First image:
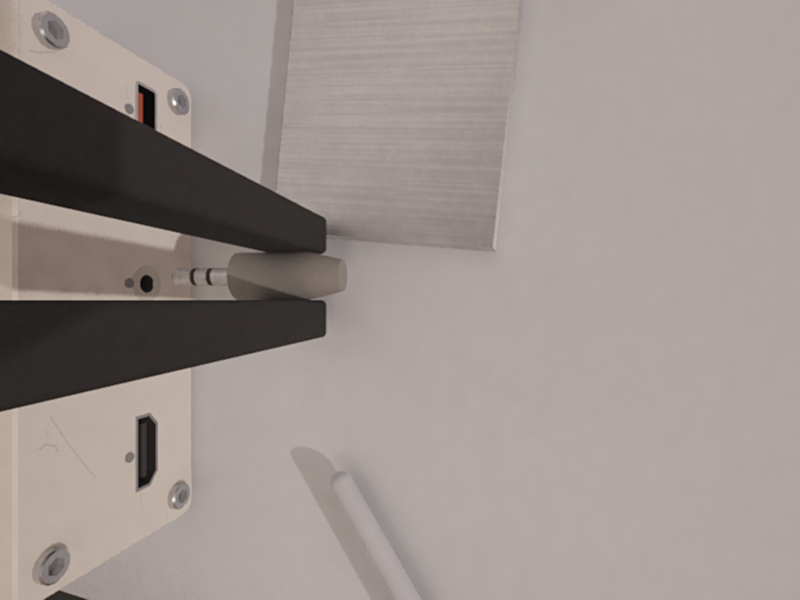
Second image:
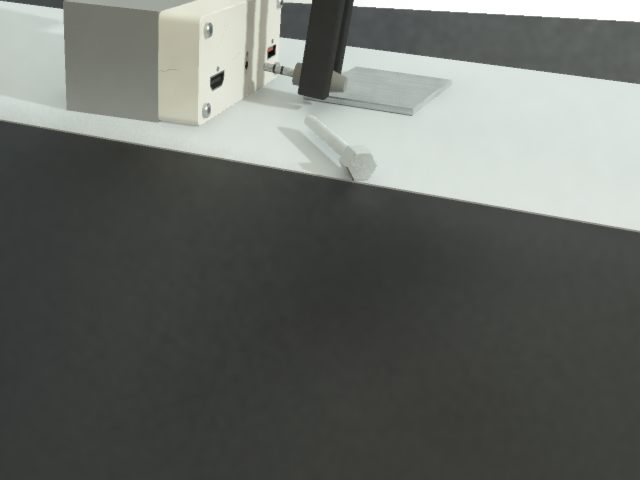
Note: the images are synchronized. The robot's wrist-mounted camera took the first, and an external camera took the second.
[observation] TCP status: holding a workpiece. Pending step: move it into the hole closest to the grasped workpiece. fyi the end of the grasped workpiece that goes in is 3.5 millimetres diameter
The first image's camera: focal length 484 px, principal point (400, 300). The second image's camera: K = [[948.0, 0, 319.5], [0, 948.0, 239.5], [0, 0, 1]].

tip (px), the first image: (175, 277)
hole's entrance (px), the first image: (146, 283)
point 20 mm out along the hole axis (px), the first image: (229, 282)
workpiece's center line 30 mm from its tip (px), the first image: (315, 275)
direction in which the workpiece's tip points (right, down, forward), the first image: [-0.99, 0.00, 0.17]
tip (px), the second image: (264, 66)
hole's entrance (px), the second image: (246, 65)
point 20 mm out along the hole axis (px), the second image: (292, 70)
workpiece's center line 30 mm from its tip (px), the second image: (332, 81)
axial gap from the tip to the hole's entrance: 7.4 mm
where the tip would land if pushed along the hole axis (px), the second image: (247, 64)
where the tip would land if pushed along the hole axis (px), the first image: (146, 277)
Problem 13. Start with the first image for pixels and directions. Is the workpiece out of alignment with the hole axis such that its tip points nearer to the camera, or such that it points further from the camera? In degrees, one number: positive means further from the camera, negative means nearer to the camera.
-6
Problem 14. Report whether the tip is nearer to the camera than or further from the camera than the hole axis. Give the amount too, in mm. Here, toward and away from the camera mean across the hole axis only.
0.0 mm
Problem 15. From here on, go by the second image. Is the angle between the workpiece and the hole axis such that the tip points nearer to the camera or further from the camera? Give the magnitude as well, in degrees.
nearer, 1 deg
